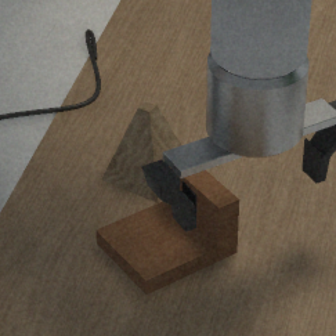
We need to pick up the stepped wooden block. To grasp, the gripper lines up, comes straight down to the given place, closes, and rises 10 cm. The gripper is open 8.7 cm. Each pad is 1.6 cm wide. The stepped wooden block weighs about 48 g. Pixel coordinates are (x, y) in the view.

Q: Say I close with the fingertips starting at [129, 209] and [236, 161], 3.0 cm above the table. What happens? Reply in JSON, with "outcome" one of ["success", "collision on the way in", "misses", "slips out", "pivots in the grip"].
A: {"outcome": "success"}
